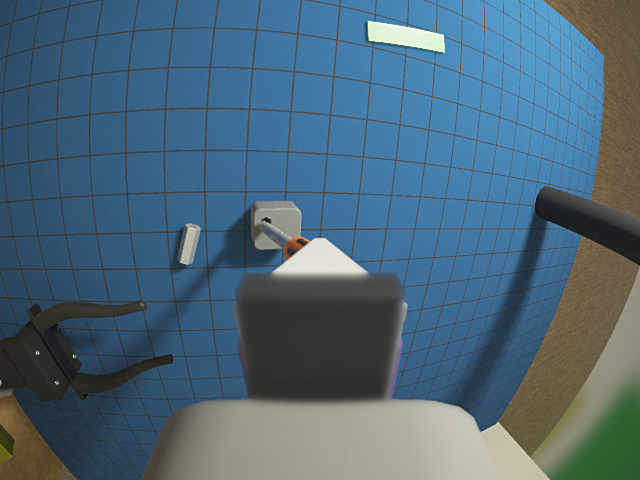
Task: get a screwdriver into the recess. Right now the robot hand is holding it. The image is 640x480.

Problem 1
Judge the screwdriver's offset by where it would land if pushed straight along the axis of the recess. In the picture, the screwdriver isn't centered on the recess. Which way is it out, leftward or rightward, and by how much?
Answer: Leftward, 3 mm
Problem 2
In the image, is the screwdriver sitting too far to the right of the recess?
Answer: No
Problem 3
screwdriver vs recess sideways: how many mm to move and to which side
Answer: 3 mm, right
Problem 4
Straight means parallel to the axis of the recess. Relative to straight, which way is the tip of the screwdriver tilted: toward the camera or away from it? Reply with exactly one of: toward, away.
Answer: away
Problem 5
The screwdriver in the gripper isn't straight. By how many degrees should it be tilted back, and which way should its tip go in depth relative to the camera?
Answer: 4°, tip toward the camera
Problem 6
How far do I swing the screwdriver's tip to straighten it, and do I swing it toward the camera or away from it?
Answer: 4°, toward the camera
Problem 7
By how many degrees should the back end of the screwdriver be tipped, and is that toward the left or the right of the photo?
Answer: 9°, toward the left.
